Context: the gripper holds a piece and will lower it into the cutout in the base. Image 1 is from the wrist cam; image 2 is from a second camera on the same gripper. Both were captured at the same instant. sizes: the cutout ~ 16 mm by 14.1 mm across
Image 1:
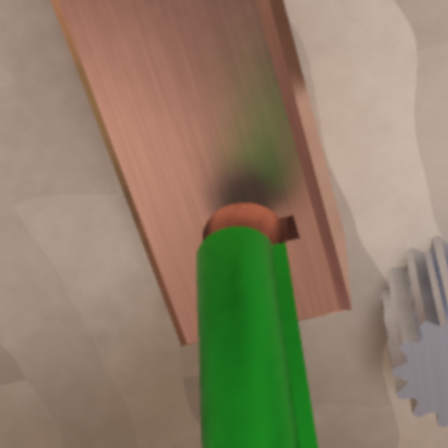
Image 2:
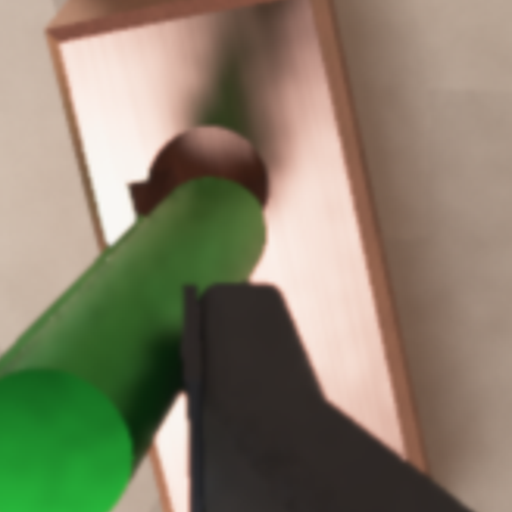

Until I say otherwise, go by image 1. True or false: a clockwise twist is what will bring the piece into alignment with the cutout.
False
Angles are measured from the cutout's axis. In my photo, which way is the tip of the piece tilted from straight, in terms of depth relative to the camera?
Toward the camera
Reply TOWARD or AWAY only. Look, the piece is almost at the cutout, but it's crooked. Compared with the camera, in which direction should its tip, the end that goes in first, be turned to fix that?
AWAY
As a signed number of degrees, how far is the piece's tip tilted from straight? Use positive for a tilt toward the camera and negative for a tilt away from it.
+4°
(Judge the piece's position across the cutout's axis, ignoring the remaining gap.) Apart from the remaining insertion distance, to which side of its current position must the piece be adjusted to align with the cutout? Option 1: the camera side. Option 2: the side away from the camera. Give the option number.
2
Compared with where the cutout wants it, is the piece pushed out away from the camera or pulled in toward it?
Pulled in
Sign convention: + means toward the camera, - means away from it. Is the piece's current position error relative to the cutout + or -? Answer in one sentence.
The error is +.
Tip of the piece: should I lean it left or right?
Right.
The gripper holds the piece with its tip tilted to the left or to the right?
The tip is tilted to the left.
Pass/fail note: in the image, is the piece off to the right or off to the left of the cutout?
Off to the left
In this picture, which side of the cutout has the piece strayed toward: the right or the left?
It has strayed toward the left.
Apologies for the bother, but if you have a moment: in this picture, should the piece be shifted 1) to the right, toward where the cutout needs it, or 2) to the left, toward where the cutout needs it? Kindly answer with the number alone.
1
